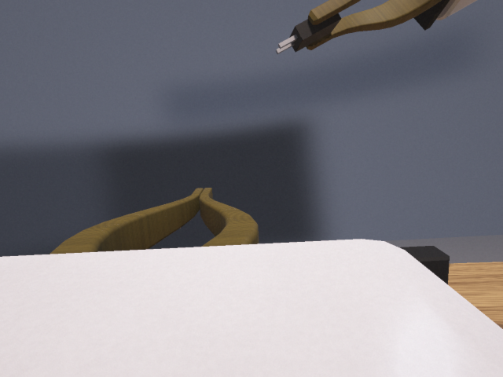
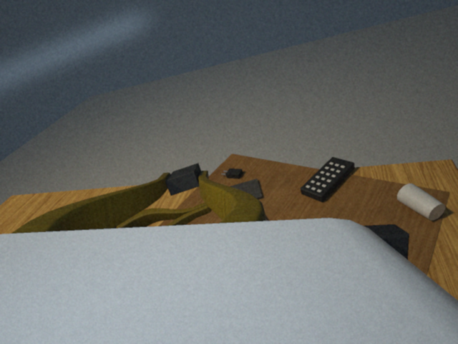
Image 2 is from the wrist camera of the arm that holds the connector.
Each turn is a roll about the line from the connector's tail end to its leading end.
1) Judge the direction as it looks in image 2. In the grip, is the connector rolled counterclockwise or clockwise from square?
Counterclockwise
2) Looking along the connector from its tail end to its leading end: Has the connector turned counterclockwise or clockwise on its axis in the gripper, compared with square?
Counterclockwise
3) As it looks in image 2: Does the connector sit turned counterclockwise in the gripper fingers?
Yes
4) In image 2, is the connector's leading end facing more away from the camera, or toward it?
Away
